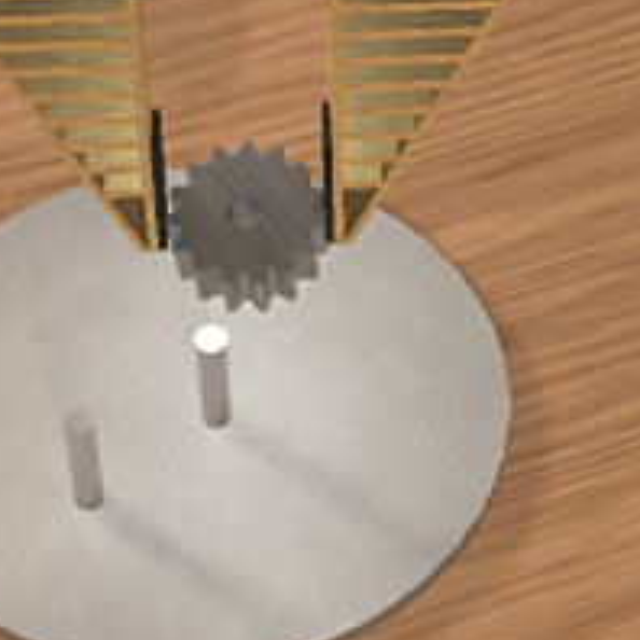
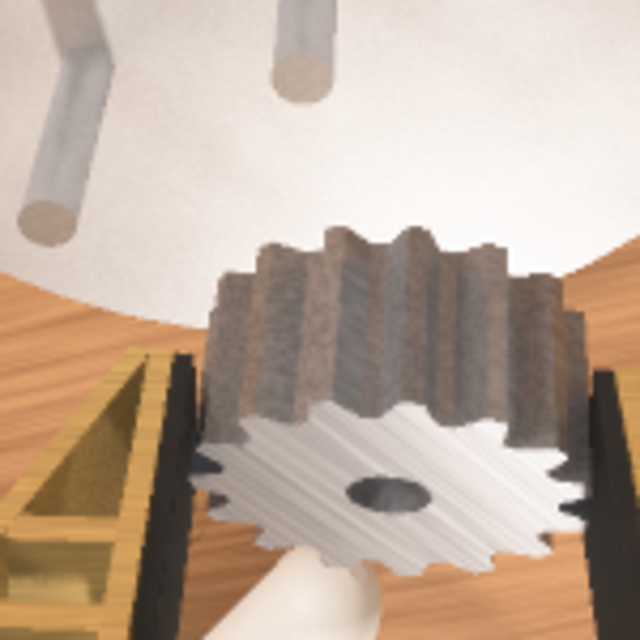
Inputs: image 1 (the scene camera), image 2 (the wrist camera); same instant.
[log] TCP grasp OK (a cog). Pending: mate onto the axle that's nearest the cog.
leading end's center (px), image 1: (250, 241)
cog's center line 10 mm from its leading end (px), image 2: (391, 447)
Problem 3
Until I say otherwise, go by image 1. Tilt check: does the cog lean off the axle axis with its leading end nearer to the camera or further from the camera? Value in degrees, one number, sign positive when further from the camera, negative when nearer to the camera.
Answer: 16
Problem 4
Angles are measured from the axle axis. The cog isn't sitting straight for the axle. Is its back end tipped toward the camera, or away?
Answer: Toward
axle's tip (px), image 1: (211, 338)
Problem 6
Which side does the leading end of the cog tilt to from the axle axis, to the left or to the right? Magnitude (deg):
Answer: 3° right
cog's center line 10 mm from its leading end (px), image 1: (246, 220)
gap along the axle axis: 30.6 mm
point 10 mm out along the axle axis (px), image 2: (298, 147)
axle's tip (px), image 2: (302, 79)
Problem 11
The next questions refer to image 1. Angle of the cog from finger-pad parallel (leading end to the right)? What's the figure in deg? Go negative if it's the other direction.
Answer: 2
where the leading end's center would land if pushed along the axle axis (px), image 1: (255, 338)
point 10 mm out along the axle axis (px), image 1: (209, 307)
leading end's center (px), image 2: (396, 324)
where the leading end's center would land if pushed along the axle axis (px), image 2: (393, 86)
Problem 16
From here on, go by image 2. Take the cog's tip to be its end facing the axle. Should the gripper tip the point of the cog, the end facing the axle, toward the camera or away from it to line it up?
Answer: Away from it
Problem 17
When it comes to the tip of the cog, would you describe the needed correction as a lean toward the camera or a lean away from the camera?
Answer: Away
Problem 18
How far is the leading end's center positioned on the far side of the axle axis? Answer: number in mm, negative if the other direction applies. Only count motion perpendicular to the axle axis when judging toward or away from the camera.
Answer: 0.6
